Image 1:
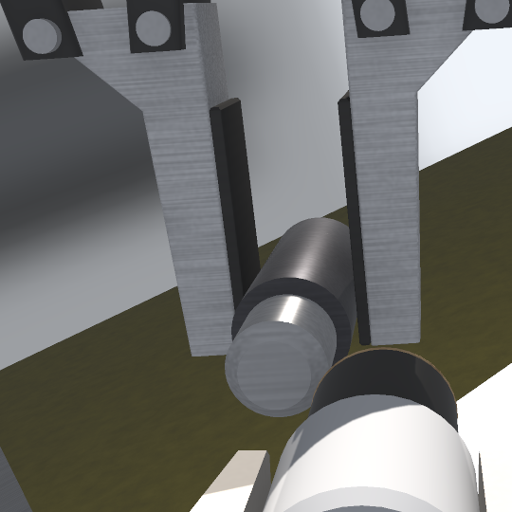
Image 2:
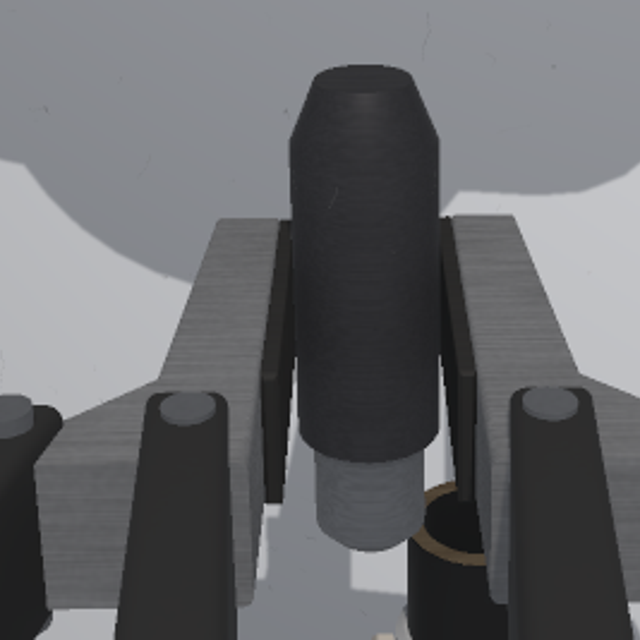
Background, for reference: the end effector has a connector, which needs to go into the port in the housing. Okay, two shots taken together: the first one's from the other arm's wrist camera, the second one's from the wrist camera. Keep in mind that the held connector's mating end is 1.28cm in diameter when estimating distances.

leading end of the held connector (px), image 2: (370, 528)
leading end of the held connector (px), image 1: (274, 375)

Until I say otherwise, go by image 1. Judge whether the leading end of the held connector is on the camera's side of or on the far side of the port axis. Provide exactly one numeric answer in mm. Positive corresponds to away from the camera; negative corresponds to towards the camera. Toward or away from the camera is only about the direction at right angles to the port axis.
-0.6
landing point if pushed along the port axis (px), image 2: (371, 546)
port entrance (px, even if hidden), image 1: (384, 416)
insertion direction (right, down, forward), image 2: [0.02, 0.96, 0.29]

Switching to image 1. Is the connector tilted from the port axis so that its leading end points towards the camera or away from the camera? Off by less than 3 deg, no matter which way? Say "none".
none
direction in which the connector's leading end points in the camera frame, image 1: [0.00, 0.25, -0.97]
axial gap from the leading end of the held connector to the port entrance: 2.4 mm
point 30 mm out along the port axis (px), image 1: (393, 328)
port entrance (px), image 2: (478, 520)
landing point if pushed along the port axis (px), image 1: (270, 384)
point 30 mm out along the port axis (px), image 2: (479, 295)
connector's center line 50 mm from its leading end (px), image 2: (363, 128)

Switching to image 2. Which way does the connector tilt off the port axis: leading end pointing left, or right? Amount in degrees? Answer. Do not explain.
0 deg
